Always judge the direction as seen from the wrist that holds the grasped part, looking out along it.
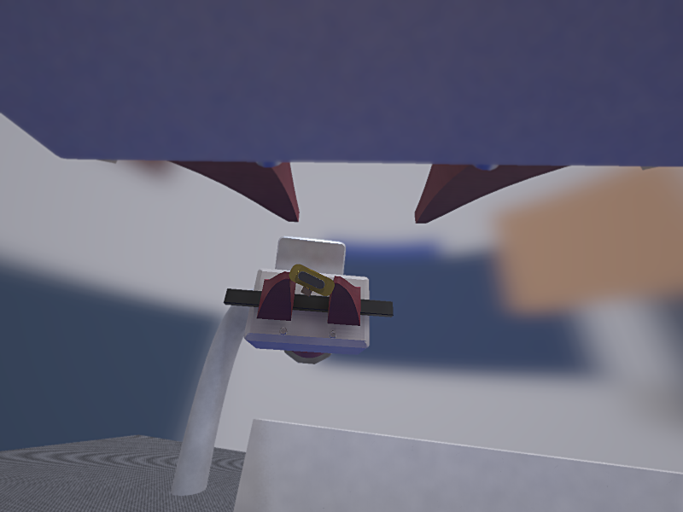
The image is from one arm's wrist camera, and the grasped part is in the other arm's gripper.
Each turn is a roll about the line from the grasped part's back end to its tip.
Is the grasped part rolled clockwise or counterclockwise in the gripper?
Counterclockwise
